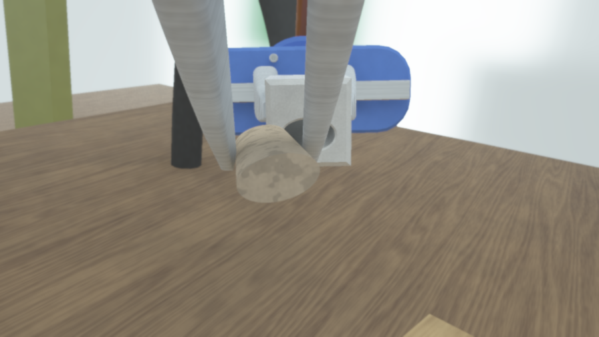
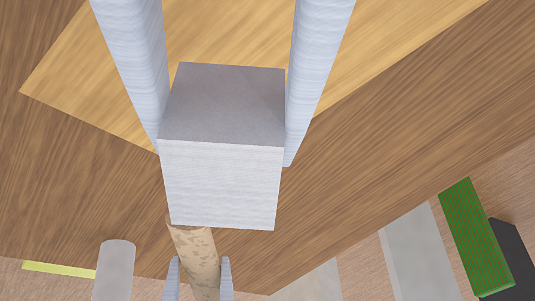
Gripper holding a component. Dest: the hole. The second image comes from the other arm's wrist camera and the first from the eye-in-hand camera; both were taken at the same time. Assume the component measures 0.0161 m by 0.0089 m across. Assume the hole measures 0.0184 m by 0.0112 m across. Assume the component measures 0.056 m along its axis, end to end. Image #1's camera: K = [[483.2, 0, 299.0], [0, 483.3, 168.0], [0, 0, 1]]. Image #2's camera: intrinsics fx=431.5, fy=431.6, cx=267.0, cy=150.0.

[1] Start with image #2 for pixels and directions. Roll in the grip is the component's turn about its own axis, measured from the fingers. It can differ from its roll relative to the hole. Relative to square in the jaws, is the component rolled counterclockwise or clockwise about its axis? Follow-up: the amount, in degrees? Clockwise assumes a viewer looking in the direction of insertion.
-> Counterclockwise, 15°
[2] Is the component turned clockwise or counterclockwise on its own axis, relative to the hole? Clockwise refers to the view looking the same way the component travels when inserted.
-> Counterclockwise
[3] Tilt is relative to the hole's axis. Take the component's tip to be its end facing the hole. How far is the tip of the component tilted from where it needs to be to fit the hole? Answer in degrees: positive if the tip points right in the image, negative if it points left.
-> -7°
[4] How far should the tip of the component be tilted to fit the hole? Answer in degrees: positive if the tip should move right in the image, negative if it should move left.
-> +7°
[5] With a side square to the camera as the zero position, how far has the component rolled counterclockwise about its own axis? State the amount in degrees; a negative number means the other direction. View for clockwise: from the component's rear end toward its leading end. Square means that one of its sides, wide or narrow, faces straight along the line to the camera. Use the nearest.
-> 35
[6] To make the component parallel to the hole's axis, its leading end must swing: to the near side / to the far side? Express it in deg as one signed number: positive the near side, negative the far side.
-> 4
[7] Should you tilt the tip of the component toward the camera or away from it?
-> toward
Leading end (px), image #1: (261, 140)
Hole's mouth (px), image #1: (308, 135)
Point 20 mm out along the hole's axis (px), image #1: (309, 145)
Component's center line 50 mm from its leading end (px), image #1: (275, 171)
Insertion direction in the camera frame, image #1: [0.00, -0.23, 0.97]
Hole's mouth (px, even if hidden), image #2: (228, 180)
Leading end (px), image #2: (186, 219)
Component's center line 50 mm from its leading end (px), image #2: (209, 289)
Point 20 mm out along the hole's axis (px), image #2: (228, 216)
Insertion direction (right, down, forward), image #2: [0.06, -0.69, -0.72]
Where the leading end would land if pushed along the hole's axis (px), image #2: (181, 182)
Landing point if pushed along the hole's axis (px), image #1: (265, 130)
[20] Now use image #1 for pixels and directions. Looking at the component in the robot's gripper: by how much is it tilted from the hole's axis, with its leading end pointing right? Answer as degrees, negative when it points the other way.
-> -8
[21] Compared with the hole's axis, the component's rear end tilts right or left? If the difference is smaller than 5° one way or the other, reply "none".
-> Right
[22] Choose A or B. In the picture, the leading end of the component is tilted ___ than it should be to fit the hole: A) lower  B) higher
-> A
